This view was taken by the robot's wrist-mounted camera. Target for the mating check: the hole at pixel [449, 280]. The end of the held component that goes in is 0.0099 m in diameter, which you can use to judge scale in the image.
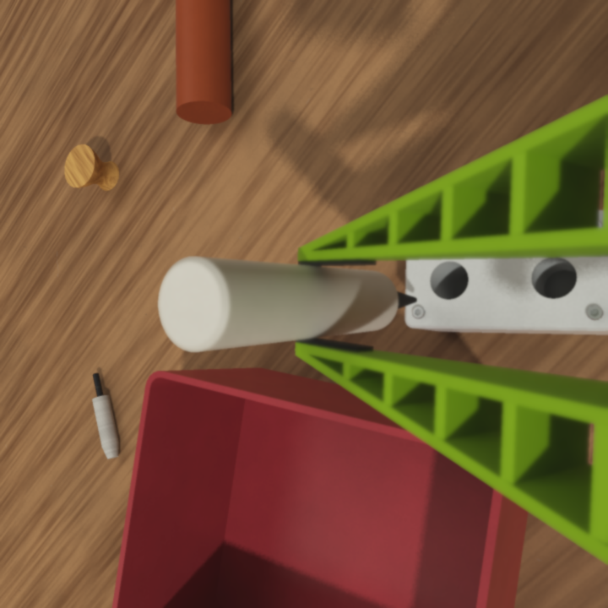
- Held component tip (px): (414, 299)
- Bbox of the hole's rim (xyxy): [430, 261, 468, 299]
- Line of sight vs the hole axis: 16 deg
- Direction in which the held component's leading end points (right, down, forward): [0.53, -0.01, 0.85]
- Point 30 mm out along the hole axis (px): (422, 269)
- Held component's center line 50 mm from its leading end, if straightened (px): (355, 284)
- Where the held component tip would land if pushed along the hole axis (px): (420, 301)
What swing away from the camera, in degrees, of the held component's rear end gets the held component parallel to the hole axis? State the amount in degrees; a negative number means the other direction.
-2
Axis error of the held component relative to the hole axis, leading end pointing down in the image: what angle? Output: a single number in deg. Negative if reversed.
-6
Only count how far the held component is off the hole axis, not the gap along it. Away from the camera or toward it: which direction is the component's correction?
Toward the camera.
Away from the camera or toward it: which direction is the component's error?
Away from the camera.
